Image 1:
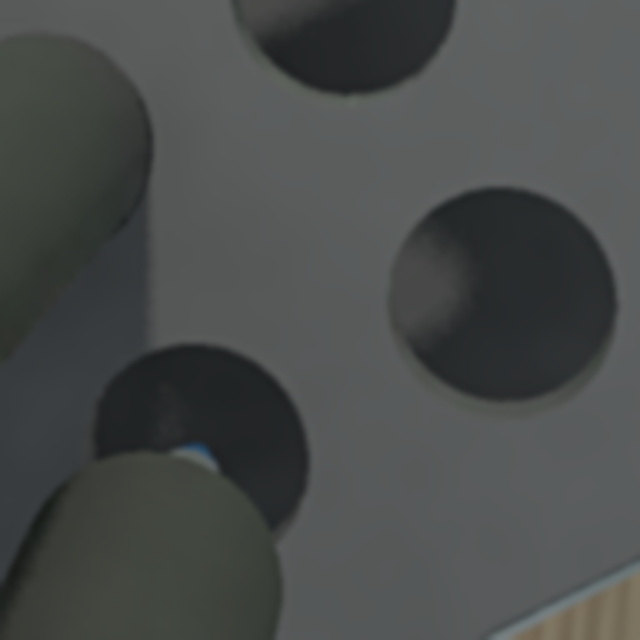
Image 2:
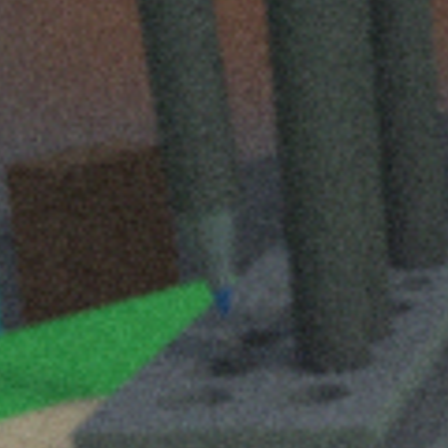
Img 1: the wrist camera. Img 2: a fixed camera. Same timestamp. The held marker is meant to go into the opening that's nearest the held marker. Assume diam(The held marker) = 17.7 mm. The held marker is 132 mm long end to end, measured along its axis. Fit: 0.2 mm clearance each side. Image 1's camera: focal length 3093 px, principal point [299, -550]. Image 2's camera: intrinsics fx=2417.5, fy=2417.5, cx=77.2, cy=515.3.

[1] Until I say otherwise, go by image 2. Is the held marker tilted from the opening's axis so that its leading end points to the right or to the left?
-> right
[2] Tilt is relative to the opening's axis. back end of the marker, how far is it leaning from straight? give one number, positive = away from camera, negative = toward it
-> +3°
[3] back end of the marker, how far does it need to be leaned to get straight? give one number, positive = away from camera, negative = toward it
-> -3°
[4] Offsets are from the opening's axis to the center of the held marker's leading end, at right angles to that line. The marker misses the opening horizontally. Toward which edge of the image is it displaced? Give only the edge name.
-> right
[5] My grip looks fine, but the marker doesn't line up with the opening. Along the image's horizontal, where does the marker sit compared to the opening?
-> To the right of it.
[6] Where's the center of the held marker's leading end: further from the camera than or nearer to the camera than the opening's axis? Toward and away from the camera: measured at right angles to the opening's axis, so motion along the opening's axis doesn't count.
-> nearer
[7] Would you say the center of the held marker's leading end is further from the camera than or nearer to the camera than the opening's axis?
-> nearer
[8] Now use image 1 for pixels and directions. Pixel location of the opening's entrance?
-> [195, 460]
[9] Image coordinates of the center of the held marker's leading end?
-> [196, 456]
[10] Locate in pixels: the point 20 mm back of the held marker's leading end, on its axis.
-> [162, 551]
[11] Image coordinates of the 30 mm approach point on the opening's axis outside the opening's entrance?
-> [146, 564]
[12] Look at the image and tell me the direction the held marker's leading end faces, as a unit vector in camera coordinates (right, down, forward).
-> [0.08, 0.00, 1.00]
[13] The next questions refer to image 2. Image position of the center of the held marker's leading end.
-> [224, 315]
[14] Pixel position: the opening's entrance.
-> [223, 367]
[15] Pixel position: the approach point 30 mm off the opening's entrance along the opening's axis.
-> [211, 246]
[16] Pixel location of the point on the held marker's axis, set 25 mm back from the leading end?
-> [208, 212]
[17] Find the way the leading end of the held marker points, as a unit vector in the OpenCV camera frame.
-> [0.17, 0.96, 0.23]
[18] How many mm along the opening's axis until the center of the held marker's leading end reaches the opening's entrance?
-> 14 mm
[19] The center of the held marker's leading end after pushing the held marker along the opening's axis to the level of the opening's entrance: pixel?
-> [230, 370]
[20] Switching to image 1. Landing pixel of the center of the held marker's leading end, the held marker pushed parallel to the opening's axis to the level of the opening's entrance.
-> [216, 414]
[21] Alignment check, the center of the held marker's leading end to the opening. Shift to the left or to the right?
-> left
